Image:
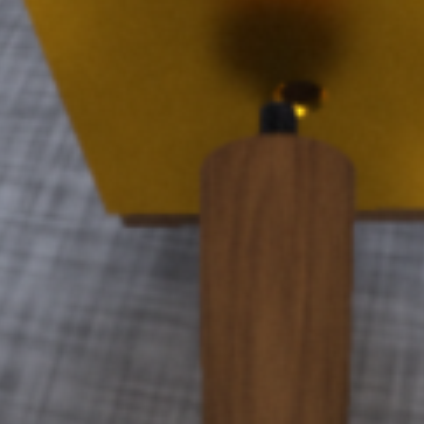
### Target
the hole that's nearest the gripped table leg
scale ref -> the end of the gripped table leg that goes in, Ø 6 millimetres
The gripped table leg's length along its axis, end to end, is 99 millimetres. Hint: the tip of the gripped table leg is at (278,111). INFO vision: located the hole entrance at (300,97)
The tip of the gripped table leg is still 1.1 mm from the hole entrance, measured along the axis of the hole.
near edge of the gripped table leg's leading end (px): (278,100)
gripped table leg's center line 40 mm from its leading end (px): (275,366)
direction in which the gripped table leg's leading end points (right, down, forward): [0.01, -0.88, 0.48]
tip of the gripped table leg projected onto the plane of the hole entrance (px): (278,105)

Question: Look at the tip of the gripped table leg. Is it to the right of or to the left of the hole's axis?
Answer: left

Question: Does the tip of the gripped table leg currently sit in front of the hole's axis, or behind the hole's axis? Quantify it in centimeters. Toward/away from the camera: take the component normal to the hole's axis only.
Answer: behind, 0.2 cm

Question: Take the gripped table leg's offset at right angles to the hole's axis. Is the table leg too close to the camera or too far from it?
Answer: Too far

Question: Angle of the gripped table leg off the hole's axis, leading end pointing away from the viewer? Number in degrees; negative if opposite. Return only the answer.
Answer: -4

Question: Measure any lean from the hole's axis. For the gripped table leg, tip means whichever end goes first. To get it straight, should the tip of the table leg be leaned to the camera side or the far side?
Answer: Lean it 4° to the far side.
